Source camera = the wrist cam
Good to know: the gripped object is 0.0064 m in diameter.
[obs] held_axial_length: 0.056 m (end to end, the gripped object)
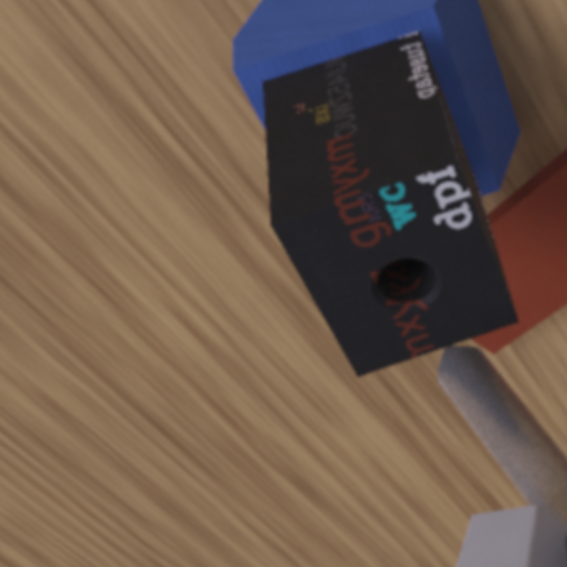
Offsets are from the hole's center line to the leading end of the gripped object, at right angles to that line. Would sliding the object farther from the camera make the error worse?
Yes
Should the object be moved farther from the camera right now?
No
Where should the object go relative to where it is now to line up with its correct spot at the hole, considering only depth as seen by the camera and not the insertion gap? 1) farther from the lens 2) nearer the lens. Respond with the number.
2
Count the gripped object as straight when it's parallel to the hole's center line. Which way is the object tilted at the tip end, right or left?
Left
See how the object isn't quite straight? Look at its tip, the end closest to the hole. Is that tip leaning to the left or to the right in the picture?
Left
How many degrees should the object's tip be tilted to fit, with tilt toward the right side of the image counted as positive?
16°
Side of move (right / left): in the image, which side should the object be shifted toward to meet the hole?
Left
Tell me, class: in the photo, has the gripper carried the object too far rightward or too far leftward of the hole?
It has carried it too far rightward.
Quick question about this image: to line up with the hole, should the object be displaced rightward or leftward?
It should be displaced leftward.
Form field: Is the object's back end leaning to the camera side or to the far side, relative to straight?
The back end leans 5° to the camera side.
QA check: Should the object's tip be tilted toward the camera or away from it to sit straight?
The tip should be tilted 5° toward the camera.
